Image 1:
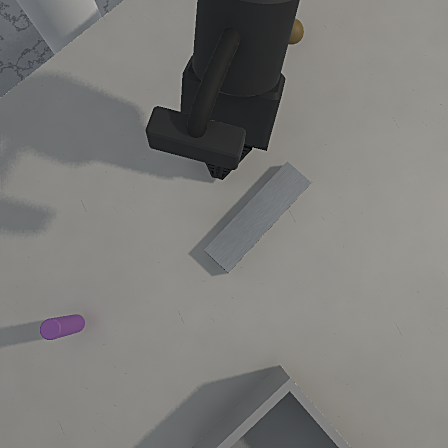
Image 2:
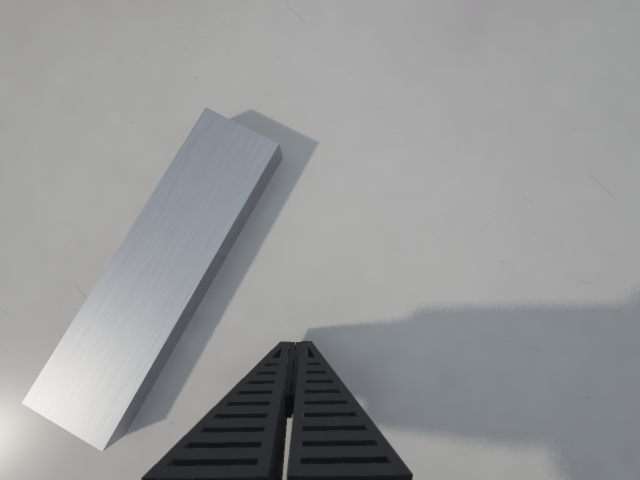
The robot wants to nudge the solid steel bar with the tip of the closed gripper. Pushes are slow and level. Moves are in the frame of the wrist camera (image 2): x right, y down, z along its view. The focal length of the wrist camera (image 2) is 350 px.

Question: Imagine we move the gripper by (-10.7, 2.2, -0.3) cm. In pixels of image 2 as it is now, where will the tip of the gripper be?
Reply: (10, 414)

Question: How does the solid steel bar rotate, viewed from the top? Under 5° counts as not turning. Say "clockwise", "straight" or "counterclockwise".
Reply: clockwise
